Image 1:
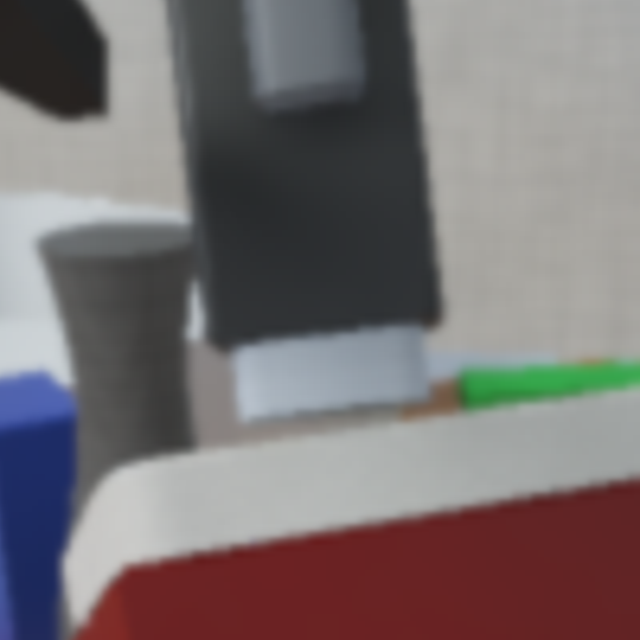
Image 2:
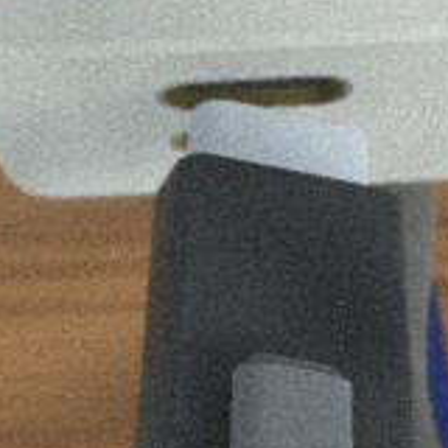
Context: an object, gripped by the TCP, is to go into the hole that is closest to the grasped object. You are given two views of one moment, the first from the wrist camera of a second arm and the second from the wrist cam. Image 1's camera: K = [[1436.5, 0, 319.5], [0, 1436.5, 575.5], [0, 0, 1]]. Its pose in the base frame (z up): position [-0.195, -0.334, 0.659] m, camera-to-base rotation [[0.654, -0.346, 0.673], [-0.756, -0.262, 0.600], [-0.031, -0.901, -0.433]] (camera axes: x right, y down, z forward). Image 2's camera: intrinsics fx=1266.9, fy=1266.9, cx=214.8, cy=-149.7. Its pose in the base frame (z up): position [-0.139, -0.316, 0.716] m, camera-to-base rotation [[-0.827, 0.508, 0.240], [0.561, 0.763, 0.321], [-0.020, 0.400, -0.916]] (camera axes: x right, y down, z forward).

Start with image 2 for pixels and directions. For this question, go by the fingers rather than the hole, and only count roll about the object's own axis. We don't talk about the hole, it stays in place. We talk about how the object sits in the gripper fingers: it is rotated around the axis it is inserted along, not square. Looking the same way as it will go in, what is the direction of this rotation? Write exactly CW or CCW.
CCW

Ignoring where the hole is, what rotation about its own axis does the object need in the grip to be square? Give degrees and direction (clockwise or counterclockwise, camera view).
3.9° clockwise
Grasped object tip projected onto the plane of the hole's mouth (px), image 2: [276, 87]
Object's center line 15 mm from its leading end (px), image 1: [317, 244]
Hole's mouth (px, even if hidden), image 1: [364, 455]
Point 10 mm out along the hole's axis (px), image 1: [341, 349]
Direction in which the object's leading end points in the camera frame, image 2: [0.04, -0.75, 0.66]
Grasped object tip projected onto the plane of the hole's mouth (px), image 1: [345, 454]

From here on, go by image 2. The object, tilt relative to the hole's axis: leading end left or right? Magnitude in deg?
3.4° right

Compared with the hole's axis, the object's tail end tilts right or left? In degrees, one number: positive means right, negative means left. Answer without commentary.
-3.4

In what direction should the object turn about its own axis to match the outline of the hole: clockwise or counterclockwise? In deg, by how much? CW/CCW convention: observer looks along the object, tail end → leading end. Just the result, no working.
22.4° counterclockwise
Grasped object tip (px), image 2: [278, 126]

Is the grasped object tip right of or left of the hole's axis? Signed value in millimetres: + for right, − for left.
2.2

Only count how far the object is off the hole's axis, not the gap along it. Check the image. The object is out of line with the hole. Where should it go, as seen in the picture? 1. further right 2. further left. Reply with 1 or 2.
2

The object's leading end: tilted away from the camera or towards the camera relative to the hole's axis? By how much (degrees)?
9.3° away

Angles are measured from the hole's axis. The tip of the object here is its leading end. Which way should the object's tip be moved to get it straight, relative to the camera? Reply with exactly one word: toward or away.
toward
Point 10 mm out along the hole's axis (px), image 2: [258, 195]
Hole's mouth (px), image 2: [254, 93]
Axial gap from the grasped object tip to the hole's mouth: 3.9 mm
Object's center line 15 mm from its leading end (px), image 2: [276, 281]
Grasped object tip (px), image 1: [336, 412]
